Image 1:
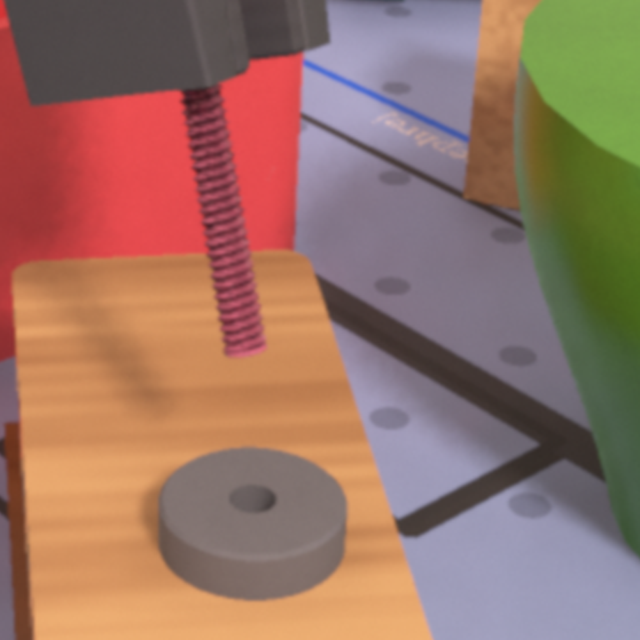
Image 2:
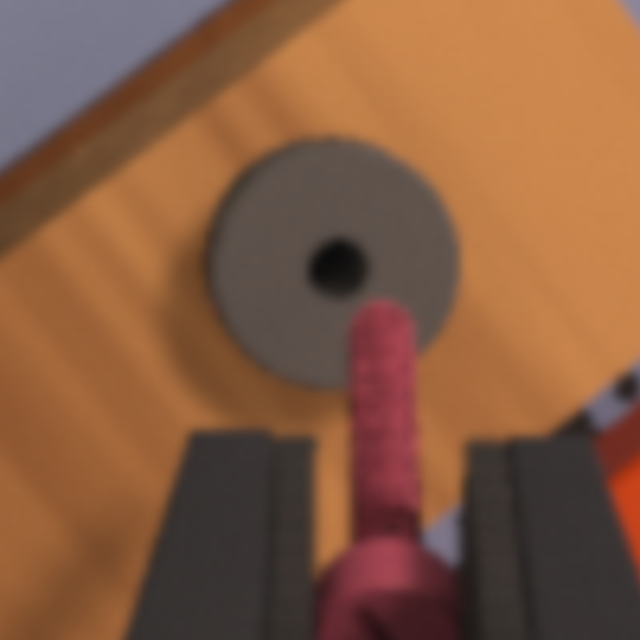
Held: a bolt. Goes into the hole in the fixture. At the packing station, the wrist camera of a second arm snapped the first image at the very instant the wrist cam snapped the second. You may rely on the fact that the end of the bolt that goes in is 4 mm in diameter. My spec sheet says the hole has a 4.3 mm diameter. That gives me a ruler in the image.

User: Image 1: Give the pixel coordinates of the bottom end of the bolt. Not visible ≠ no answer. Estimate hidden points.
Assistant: (246, 351)

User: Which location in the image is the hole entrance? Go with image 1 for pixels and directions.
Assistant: (252, 498)

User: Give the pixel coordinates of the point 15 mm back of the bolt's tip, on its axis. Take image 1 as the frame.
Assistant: (216, 182)

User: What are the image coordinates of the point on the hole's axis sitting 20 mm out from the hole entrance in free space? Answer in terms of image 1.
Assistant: (259, 310)

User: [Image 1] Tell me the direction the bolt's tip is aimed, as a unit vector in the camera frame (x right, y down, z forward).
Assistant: [0.18, 0.95, 0.27]

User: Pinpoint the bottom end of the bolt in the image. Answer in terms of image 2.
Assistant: (381, 327)

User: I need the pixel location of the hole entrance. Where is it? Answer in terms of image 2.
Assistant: (338, 269)

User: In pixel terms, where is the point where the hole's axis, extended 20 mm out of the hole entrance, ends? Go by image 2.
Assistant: (397, 322)

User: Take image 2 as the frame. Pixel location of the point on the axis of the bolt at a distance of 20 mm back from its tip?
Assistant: (385, 508)

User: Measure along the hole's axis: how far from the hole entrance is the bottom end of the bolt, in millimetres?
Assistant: 15 mm

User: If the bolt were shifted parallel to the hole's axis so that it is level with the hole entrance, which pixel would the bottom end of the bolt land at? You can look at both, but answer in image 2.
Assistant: (337, 286)

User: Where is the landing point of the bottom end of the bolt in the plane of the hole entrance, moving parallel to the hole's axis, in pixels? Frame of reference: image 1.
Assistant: (241, 494)

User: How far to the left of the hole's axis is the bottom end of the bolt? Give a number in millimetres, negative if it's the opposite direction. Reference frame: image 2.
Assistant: 0

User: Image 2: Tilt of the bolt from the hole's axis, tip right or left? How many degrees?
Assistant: 10° right

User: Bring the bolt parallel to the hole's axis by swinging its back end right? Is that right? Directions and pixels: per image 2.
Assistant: Yes

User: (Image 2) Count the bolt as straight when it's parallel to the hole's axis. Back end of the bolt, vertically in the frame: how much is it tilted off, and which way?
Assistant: 18°, down

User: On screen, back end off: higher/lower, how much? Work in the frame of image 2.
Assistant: Lower, 18°

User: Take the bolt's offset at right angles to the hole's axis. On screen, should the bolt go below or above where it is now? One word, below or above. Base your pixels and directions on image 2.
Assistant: above

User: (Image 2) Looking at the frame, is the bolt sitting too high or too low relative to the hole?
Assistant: Too low

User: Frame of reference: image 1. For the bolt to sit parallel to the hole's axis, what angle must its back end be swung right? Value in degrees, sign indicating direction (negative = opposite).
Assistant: 11

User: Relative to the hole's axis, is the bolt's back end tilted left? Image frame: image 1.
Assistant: Yes
